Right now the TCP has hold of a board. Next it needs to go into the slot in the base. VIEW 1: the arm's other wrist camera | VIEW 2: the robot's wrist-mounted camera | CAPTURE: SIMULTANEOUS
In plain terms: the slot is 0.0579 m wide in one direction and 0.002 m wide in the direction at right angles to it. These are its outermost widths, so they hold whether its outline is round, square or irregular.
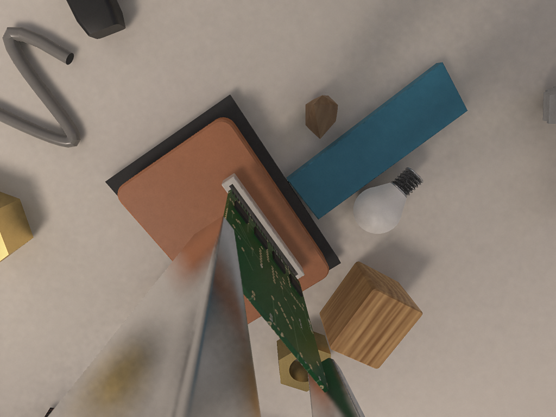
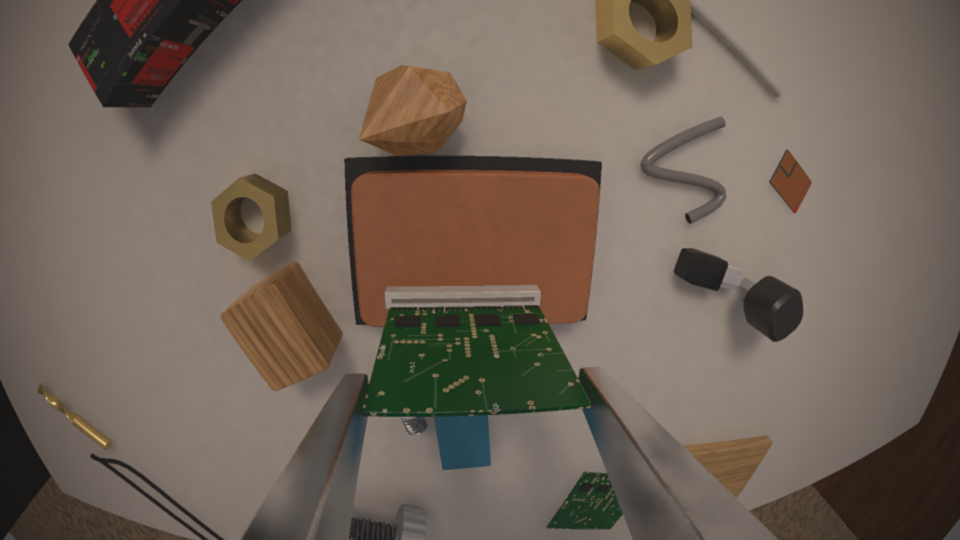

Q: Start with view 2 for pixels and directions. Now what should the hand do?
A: It's lined up and straight, so guide it straight in.
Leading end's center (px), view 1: [266, 239]
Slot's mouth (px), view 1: [265, 232]
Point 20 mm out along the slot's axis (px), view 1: [267, 251]
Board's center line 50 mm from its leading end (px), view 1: [273, 303]
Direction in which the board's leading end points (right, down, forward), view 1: [-0.08, -0.33, 0.94]
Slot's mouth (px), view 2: [463, 300]
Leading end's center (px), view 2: [464, 308]
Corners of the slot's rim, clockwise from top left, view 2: [392, 298], [533, 297], [533, 301], [392, 303]
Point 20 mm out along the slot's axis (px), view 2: [466, 322]
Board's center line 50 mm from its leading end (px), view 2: [474, 382]
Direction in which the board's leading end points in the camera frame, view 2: [-0.09, -0.32, 0.94]
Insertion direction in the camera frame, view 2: [-0.09, -0.33, 0.94]
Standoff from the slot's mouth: 7 mm
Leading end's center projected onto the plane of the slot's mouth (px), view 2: [463, 300]
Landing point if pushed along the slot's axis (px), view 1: [265, 232]
